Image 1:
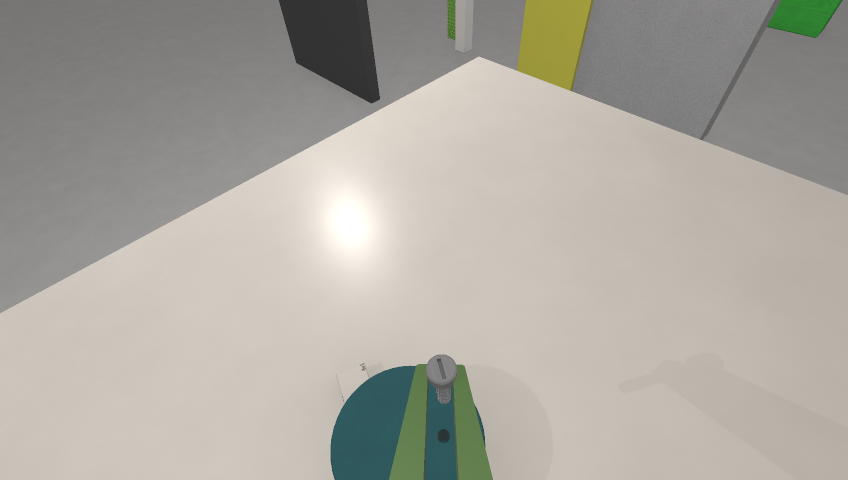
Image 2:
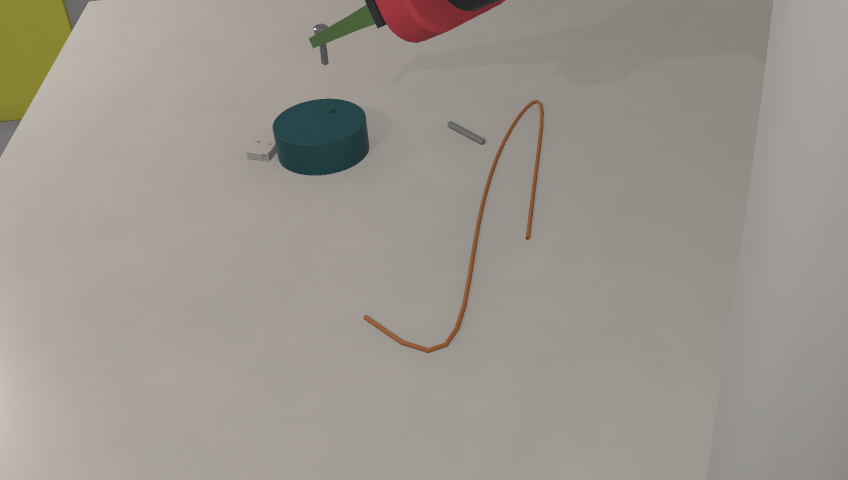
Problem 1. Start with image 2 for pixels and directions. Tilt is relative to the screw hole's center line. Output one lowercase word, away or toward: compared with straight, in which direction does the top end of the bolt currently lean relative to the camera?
toward

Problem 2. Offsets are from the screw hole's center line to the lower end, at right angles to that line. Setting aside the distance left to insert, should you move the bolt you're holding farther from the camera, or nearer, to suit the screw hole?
Nearer

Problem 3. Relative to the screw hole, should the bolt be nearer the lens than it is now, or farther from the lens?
Nearer

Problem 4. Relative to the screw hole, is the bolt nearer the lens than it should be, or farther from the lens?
Farther

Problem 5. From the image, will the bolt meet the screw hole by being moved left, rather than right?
No

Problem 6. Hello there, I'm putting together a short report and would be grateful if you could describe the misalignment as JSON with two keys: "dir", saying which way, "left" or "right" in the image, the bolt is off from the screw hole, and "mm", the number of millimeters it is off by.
{"dir": "left", "mm": 1.3}
